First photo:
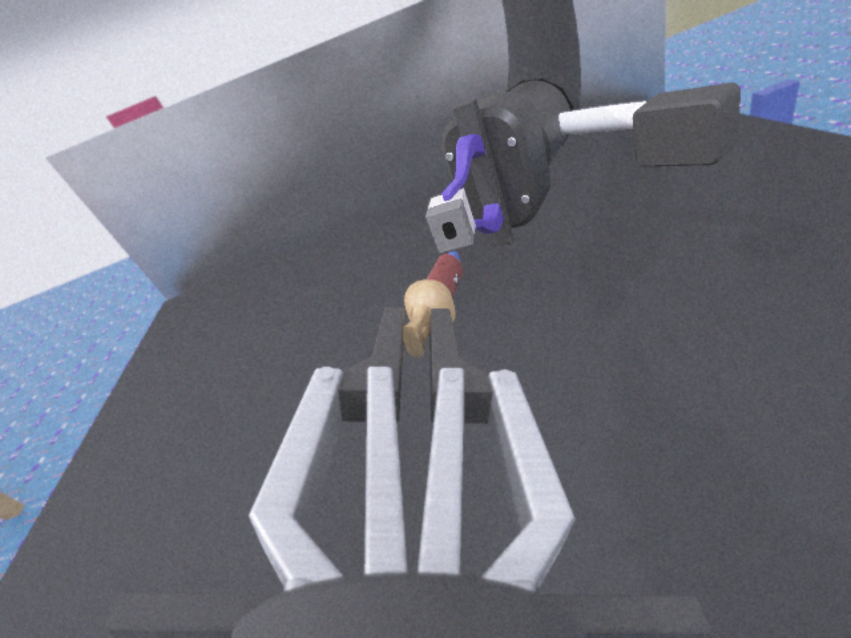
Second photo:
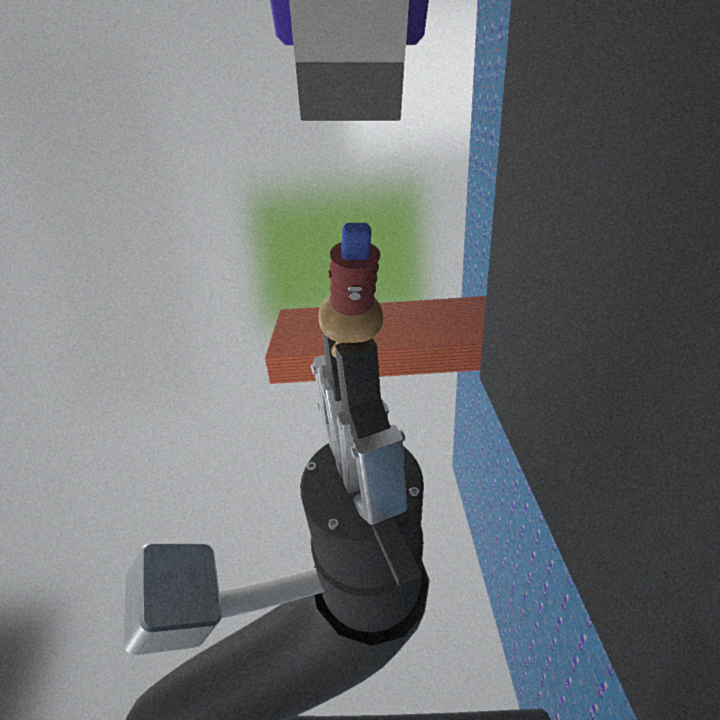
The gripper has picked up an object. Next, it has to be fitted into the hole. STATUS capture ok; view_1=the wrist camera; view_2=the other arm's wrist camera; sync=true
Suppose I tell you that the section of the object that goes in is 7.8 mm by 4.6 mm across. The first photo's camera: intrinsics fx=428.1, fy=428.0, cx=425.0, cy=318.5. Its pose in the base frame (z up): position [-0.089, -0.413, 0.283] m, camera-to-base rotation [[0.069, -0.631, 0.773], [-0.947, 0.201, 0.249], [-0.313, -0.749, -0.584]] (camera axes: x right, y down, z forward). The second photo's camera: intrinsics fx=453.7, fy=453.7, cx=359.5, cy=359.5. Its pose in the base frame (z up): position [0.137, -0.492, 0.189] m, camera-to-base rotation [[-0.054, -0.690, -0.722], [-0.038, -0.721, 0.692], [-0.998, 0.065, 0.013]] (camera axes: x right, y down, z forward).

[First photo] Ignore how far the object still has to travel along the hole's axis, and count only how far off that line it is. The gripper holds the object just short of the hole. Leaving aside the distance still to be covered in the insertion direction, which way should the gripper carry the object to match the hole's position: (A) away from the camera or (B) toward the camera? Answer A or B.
A
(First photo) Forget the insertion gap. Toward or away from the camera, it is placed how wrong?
Too much toward the camera
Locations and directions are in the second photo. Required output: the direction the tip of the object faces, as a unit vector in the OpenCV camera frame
[0.06, -0.53, -0.84]
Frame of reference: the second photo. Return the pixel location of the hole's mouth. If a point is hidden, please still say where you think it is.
(351, 104)
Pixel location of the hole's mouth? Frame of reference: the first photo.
(449, 231)
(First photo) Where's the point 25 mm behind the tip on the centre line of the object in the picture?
(439, 288)
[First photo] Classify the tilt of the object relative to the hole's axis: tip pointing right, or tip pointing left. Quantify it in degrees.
8.9° right
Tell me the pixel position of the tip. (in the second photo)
(357, 227)
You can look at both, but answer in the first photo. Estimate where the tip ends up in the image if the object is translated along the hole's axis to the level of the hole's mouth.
(459, 230)
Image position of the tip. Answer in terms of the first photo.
(454, 258)
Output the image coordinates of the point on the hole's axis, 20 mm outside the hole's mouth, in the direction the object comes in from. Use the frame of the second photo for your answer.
(352, 188)
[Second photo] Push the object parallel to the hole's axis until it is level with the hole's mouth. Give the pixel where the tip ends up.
(356, 114)
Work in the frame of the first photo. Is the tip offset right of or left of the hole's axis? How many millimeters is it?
5.0 mm right
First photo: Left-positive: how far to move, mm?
5.0 mm
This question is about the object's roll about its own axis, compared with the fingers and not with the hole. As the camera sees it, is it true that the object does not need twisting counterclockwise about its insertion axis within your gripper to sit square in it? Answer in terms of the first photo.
Yes
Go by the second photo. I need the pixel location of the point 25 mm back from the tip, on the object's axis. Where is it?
(352, 289)
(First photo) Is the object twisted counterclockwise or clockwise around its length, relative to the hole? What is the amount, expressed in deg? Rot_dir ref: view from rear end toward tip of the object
4.9° clockwise
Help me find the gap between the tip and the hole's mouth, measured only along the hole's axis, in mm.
28.2
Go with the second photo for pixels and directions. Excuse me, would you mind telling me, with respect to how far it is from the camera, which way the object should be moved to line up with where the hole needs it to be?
Farther from the camera
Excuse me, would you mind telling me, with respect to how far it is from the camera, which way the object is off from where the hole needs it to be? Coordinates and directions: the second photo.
Too near the camera
